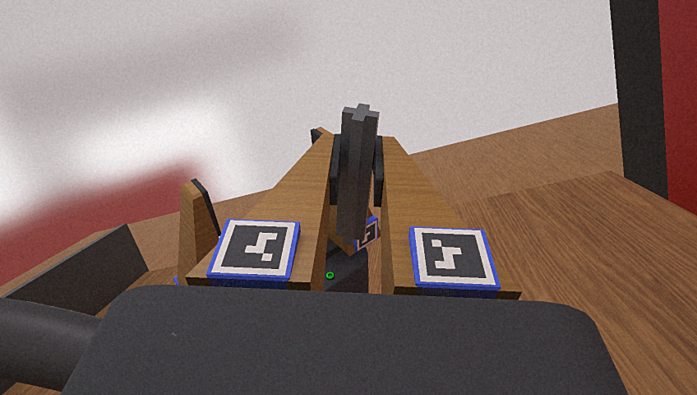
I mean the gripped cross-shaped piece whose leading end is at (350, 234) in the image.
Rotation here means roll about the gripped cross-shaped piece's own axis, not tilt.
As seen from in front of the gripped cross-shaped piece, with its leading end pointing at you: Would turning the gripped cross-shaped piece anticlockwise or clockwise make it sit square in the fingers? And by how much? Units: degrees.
Clockwise, 11°
